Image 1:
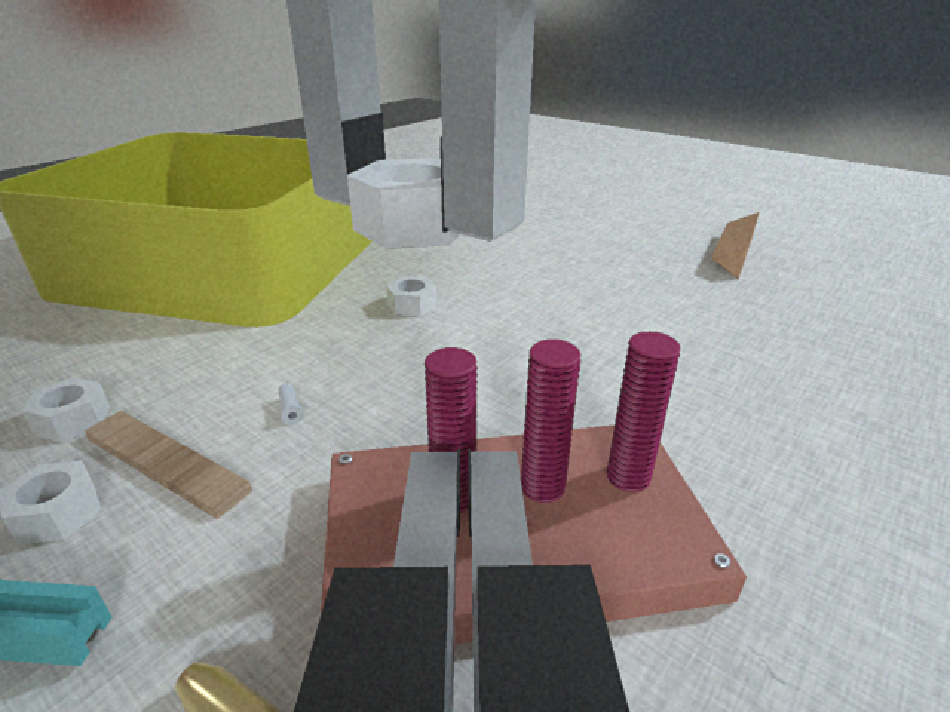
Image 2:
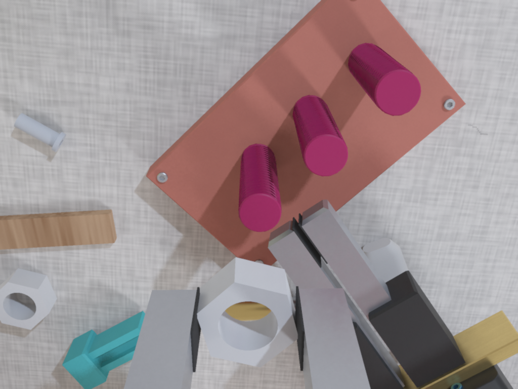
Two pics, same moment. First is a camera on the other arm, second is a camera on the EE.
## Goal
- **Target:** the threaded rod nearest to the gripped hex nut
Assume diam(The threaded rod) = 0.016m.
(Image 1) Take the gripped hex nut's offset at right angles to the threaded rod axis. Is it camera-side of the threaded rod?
Yes.
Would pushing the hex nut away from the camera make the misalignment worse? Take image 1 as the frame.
No
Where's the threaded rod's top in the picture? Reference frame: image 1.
(450, 359)
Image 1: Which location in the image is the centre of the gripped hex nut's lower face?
(414, 228)
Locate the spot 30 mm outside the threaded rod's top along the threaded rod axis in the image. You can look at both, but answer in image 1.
(448, 264)
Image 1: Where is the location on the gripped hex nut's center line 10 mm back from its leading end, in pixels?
(412, 187)
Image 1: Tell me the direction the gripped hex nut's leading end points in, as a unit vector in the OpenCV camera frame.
[0.00, 0.84, 0.54]
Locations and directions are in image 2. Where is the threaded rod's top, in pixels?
(260, 213)
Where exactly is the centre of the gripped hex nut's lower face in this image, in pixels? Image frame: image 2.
(248, 298)
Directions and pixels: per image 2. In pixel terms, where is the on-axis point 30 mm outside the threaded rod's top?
(261, 255)
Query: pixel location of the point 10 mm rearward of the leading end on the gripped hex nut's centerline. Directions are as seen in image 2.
(248, 318)
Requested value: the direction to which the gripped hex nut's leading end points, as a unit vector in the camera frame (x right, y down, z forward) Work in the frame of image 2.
[-0.01, -0.40, 0.92]
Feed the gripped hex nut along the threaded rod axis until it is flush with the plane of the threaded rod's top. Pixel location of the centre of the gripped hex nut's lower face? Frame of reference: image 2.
(248, 233)
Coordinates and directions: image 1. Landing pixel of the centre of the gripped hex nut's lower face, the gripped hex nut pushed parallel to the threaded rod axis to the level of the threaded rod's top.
(421, 368)
